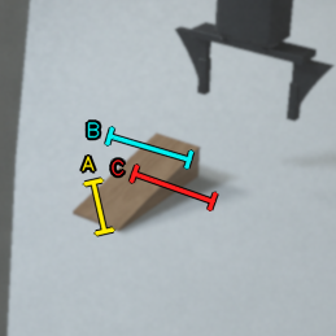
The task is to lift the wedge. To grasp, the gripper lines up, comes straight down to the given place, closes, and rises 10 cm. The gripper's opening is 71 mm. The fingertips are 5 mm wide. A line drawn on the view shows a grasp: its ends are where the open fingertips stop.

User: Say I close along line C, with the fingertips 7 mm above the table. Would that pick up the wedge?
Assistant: No
